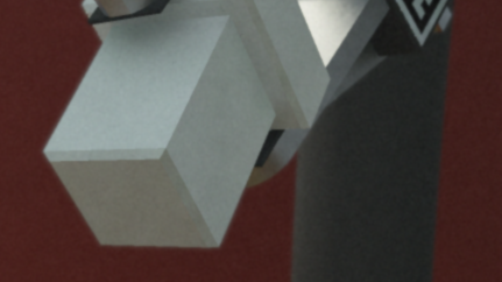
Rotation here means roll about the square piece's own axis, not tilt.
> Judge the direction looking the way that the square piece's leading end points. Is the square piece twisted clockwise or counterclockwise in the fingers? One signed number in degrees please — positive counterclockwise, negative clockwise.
9.0
